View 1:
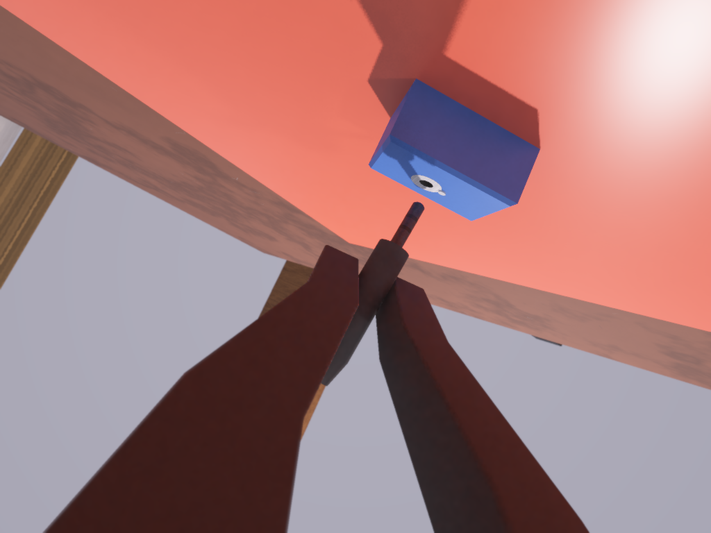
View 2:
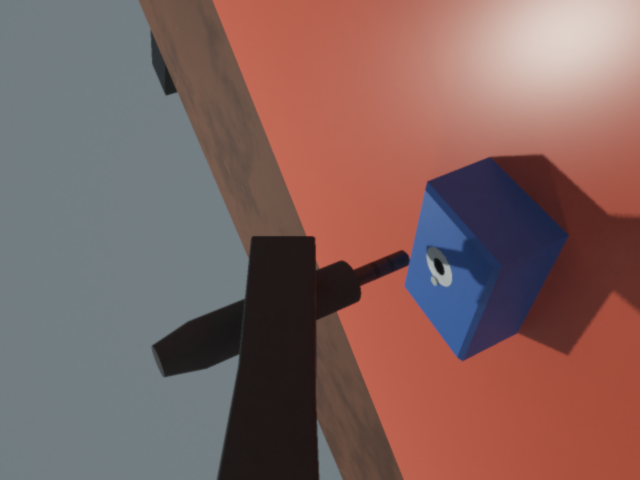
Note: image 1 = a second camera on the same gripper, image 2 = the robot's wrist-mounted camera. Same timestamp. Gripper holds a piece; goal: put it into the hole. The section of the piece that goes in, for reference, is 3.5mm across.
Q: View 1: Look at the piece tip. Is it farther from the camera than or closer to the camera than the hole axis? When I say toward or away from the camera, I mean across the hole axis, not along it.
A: farther

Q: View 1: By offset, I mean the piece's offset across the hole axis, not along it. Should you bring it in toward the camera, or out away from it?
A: In toward the camera

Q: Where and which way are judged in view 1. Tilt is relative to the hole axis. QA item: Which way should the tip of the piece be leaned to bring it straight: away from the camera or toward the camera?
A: The tip should be leaned 4° toward the camera.

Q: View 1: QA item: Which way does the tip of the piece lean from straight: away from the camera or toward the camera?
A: The tip leans 4° away from the camera.
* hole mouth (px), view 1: (426, 183)
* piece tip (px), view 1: (419, 204)
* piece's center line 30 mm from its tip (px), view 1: (363, 301)
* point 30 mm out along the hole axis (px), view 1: (377, 291)
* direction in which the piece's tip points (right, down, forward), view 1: [0.50, -0.84, 0.21]
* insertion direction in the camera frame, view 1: [0.42, -0.90, 0.14]
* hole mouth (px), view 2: (439, 266)
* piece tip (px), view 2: (405, 257)
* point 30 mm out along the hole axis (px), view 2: (302, 327)
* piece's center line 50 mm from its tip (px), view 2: (169, 356)
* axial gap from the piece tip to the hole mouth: 3.5 mm
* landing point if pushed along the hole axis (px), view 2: (420, 251)
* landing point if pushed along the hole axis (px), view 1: (424, 192)
